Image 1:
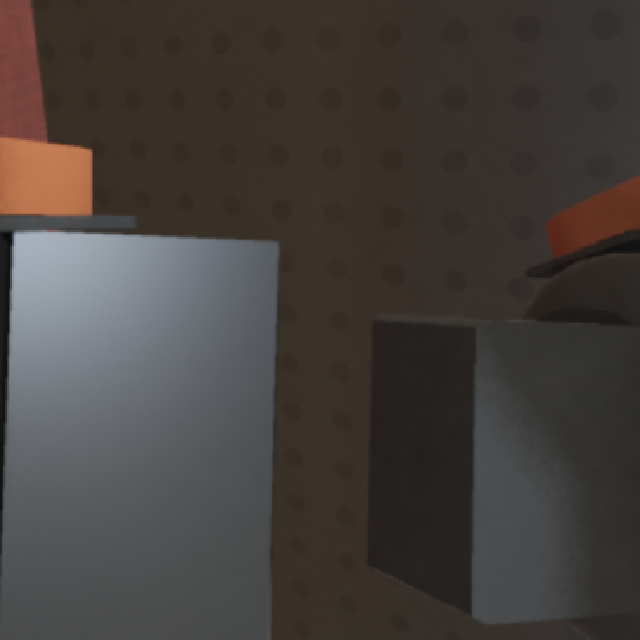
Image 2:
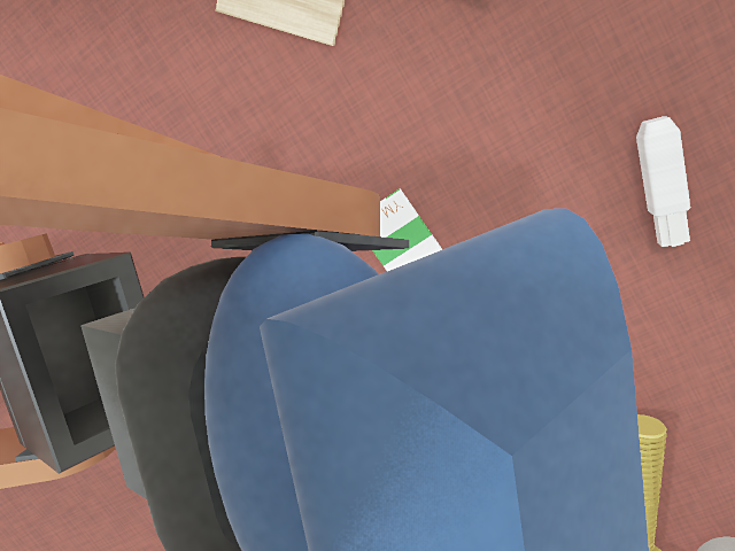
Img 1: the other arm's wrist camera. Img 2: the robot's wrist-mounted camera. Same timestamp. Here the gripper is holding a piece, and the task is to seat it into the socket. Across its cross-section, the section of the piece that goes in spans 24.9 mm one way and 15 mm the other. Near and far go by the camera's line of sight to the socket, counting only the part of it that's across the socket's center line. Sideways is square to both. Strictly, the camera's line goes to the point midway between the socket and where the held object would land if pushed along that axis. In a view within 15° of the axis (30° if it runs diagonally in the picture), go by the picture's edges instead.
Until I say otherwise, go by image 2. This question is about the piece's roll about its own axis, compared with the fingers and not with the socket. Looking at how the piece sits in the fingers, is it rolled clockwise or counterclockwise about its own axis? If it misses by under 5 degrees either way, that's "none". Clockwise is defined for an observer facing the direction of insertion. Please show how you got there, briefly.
Across its tip, its midline runs from (130, 312) to (168, 456)
Square in the fingers, that would run from (152, 308) to (147, 464)
So it's rolled about 16° counterclockwise
Answer: counterclockwise

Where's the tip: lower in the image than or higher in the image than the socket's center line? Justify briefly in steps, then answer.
Tip at (149, 386), socket at (96, 358)
Gap along the axis ≈ 20.6 mm
Pushed straight in, it lands at (99, 369)
Its miss has a component of 9.2 px down in the image
Scale that way ≈ 5.93 px/mm
Offset = 9.2 / 5.93 = 1.6 mm
Answer: lower

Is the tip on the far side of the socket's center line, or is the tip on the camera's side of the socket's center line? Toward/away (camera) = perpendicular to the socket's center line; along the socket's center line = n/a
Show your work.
Image 2: tip at (149, 386), socket at (96, 358)
Image 1: tip at (417, 454), socket at (210, 437)
Let g be the gap along the axis, d the offset away from image 2's camera, and s the offset downward in image 2
s ≈ 1.5 mm
In image 2 it looks 8.5 mm out along the axis: 0.36 g + 0.93 d - 0.02 s = 8.5
In image 1 it looks 18.5 mm out along the axis: 0.91 g - 0.37 d + 0.2 s = 18.5
Solving: g = 20.5 mm, d = 1.2 mm
Answer: far side

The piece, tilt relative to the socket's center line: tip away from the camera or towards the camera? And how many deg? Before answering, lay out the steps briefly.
If it were straight, the piece would be seen about 26° from end-on
It's seen about 27° from end-on
Its rear end leans 27 - 26 = 1° away from the camera, so its tip points towards the camera
Answer: towards, 1 degree

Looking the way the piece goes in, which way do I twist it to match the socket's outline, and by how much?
Counterclockwise, 2°
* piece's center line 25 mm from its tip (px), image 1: (628, 452)
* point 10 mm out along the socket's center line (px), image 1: (314, 435)
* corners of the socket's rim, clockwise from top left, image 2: (25, 304), (118, 276), (158, 405), (74, 445)
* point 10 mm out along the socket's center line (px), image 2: (119, 365)
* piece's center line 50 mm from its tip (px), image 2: (392, 471)
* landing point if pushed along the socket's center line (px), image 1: (209, 461)
